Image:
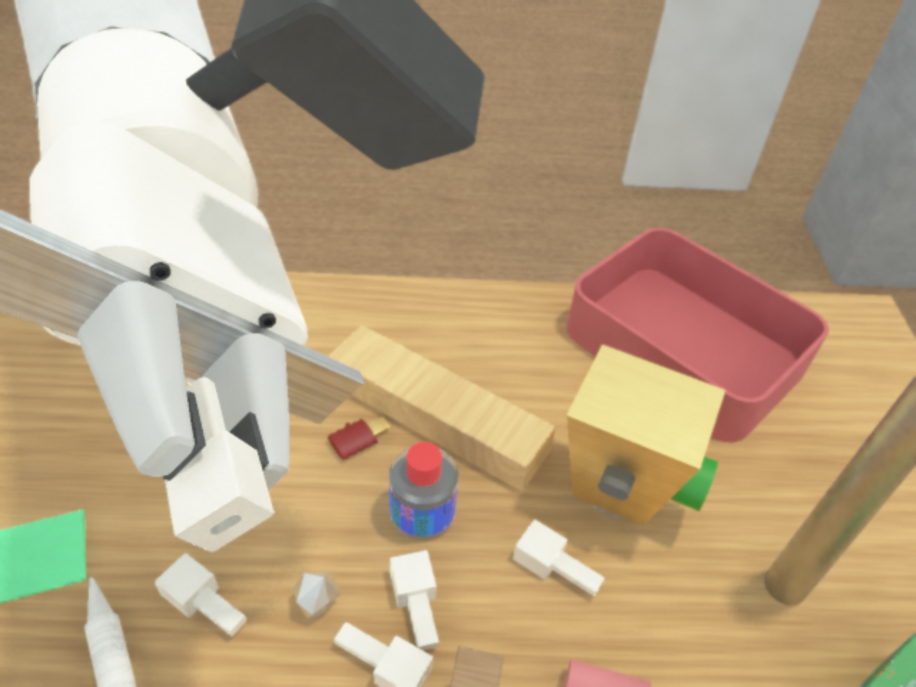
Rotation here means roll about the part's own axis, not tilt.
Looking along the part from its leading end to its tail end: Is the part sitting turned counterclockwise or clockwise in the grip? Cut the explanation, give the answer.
Clockwise
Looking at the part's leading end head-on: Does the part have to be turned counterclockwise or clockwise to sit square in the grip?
Counterclockwise
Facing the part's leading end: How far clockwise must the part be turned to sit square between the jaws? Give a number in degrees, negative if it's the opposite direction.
-16
